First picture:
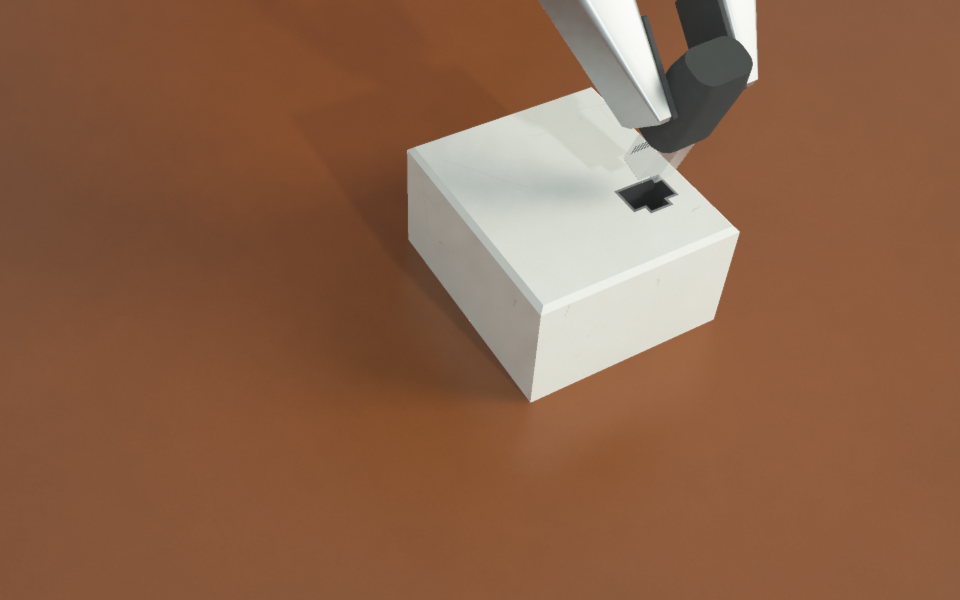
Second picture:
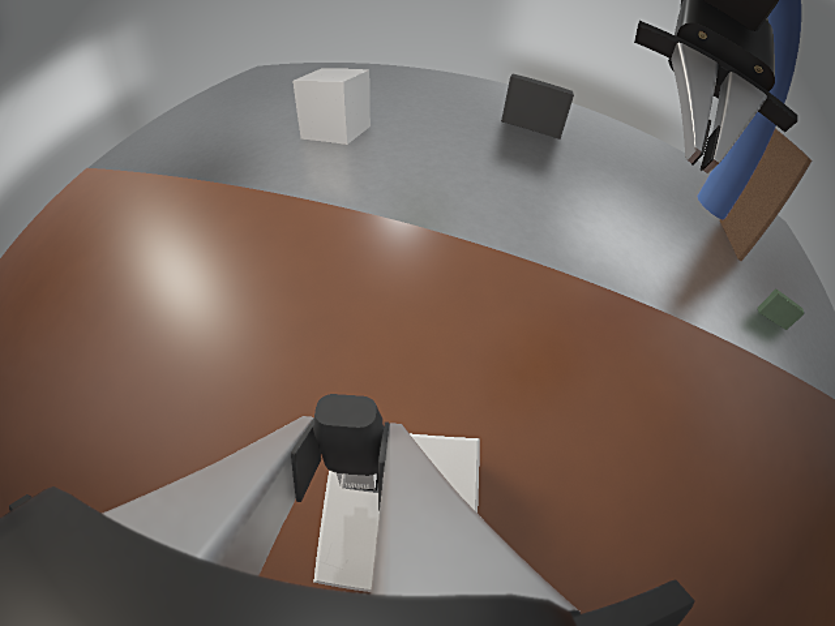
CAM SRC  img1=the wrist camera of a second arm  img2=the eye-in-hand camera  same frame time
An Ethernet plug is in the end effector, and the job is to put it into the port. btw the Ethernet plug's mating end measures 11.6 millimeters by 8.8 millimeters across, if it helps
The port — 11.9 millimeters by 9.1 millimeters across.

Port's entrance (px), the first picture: (646, 193)
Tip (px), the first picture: (649, 161)
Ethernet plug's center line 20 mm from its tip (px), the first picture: (682, 113)
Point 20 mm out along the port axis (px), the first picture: (659, 127)
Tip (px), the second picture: (358, 480)
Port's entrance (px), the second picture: (361, 480)
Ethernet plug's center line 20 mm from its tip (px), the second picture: (352, 449)
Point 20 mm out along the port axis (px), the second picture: (355, 472)
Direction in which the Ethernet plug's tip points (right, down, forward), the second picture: [-0.05, 0.82, 0.57]
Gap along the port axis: 9.2 mm
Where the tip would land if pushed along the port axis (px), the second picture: (361, 482)
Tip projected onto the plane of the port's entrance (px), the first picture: (643, 190)
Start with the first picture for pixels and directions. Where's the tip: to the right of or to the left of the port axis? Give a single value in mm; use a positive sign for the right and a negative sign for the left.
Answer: -0.8
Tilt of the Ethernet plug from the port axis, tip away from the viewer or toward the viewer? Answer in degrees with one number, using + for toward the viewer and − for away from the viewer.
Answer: -13.6
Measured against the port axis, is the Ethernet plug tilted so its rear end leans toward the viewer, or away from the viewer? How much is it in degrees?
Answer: 13.6 degrees toward
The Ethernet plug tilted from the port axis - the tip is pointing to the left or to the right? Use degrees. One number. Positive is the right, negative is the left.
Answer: -14.7
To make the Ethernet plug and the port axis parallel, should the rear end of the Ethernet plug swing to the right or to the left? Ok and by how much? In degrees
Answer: 14.7 degrees left
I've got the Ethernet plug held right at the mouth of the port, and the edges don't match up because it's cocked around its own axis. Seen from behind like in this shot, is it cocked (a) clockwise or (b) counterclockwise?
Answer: b
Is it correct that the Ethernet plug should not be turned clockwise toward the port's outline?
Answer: No
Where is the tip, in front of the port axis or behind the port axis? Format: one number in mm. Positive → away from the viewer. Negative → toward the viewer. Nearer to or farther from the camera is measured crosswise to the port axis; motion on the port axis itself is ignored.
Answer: 0.7
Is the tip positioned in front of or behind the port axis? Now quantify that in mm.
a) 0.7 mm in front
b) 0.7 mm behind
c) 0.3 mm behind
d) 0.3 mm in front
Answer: b
